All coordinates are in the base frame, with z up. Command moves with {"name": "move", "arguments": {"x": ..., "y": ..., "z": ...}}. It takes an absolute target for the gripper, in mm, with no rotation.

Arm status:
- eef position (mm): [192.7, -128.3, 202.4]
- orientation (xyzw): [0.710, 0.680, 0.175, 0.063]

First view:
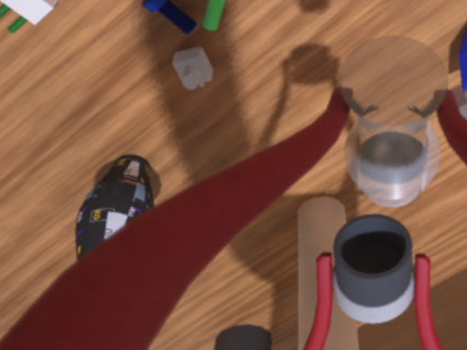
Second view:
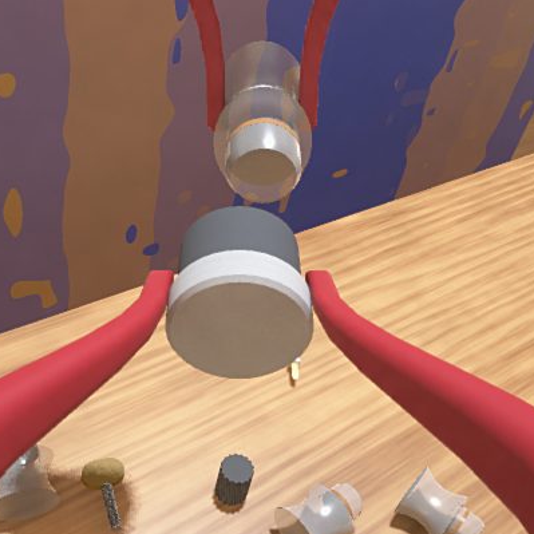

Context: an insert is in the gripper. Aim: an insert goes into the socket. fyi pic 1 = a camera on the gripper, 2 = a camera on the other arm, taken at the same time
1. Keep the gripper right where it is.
{"name": "move", "arguments": {"x": 192.7, "y": -128.3, "z": 202.4}}
